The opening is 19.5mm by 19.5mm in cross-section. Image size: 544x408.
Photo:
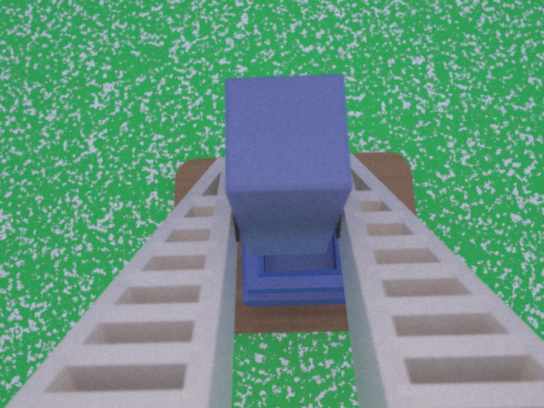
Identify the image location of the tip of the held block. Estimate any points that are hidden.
[285, 218]
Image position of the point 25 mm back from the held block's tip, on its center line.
[285, 187]
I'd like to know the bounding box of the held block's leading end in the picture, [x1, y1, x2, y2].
[250, 184, 321, 253]
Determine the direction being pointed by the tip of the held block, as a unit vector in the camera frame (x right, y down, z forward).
[0.03, 0.30, 0.95]
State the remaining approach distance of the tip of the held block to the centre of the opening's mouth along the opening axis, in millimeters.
Can't tell exactly when looking along the axis: about 20 to 36 mm. A side view would settle it.
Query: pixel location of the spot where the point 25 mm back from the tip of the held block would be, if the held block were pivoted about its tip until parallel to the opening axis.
[285, 188]
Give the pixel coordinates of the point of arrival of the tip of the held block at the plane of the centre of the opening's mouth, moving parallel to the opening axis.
[285, 239]
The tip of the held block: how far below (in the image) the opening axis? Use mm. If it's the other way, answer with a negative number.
1.6
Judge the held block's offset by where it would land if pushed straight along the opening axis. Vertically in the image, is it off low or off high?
Low
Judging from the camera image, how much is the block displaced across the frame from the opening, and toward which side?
3.6 mm toward the left
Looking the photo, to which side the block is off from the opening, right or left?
Left
